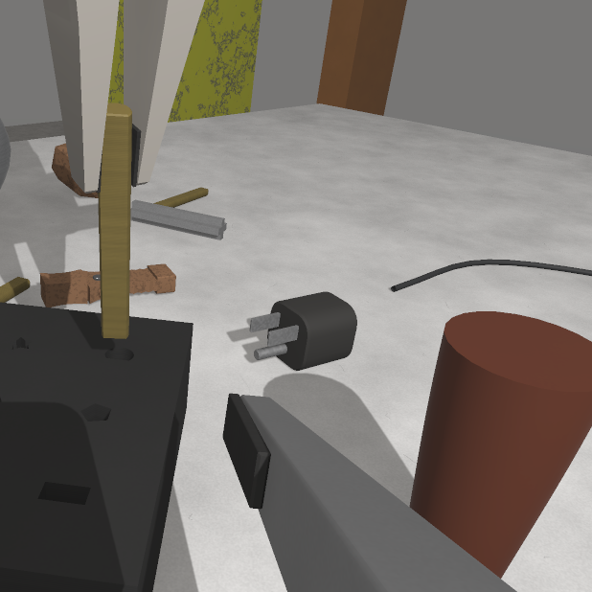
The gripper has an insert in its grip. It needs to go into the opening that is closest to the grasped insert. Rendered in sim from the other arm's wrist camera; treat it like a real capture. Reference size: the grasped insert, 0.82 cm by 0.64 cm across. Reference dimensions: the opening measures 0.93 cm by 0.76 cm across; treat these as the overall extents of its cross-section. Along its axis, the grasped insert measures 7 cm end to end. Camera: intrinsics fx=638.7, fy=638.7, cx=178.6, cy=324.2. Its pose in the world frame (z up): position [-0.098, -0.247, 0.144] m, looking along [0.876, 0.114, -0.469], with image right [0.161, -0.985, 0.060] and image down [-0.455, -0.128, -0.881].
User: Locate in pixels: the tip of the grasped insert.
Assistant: (115, 333)
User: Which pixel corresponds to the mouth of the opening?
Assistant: (119, 354)
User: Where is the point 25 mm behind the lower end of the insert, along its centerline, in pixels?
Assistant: (114, 267)
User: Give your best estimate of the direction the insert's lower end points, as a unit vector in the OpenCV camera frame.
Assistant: [-0.06, 0.73, 0.68]
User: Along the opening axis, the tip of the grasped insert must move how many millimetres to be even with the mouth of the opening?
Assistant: 13.2 mm
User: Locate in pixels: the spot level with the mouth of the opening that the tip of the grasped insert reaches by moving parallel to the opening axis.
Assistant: (114, 371)
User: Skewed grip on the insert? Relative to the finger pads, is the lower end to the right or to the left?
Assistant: right
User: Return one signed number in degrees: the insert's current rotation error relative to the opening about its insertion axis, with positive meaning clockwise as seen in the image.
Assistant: -8
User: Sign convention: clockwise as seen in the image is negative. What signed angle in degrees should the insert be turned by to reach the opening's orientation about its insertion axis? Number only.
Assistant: -8
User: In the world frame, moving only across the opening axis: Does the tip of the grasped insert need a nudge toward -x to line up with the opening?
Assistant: no
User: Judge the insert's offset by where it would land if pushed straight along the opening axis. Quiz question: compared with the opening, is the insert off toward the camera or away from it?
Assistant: Toward it
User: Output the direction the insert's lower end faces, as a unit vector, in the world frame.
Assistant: [0.25, 0.05, -0.97]
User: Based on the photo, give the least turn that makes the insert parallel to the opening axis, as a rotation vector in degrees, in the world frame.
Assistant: [-3, 14, 0]
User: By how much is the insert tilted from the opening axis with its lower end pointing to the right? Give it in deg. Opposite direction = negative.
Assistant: 1
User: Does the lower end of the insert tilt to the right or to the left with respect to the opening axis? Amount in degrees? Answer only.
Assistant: 1° right
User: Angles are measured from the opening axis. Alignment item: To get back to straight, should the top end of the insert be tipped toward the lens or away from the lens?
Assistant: The top end should be tipped 15° away from the lens.
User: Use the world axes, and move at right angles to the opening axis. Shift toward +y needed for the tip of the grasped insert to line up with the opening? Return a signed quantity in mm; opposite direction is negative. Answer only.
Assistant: 0.9
